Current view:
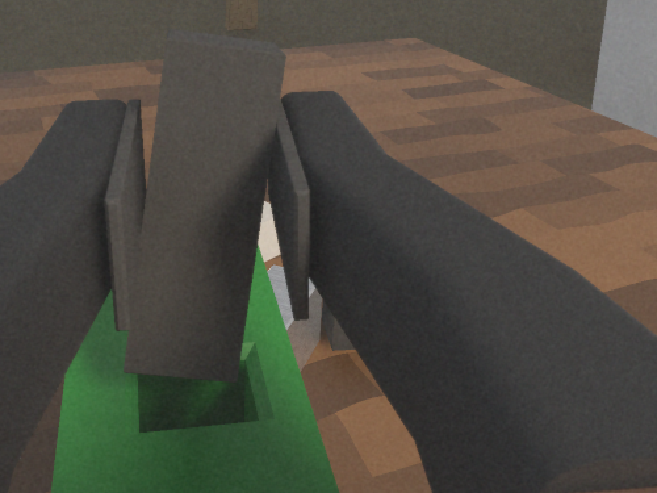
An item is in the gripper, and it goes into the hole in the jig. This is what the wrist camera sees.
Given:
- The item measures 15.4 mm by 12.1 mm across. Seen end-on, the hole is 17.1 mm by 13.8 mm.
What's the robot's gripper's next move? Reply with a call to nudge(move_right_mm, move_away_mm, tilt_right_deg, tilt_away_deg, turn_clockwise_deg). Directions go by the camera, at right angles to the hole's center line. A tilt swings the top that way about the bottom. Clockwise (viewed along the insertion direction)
nudge(2.1, 2.9, -8, -7, -5)
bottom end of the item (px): [180, 355]
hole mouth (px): [195, 384]
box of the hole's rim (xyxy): [137, 350, 259, 423]
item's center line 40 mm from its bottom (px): [218, 81]
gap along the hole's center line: 7 mm
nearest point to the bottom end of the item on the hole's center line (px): [195, 341]
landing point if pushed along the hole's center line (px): [181, 398]
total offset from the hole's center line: 4 mm
